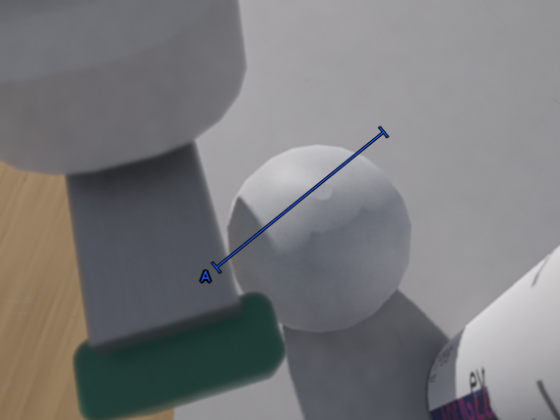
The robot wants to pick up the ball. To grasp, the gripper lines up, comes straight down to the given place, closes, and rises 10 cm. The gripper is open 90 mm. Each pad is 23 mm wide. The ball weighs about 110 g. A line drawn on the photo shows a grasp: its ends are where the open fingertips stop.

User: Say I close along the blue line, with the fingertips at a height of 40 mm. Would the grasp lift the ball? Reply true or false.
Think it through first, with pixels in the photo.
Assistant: Open fingertips: (216, 267) and (383, 132)
Way in: clear.
The fingers overlap it by 30 mm from their tips.
Width at the pads: 68 mm
Once gripped, the pads press on it about 15° from head-on.
Weight: about 110 g
Center of mass: (317, 239), 15 mm horizontally from the middle of where it's gripped
The pads can hold that.
Answer: true
